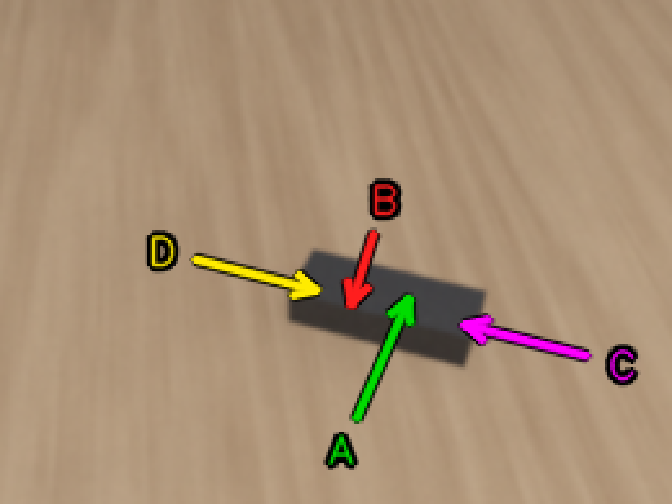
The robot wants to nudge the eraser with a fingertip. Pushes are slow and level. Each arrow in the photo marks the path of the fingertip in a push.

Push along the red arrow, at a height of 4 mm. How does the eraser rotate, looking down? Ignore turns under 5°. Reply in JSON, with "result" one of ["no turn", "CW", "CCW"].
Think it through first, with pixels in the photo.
The push goes from (373, 234) to (351, 304).
In the photo, it goes mostly down.
The center of mass is at (386, 306). Projected to the push's height, it's at (385, 310).
The push's line passes left of the center of mass.
Pushing down, left of the center of mass, turns it counterclockwise.
Answer: {"result": "CCW"}
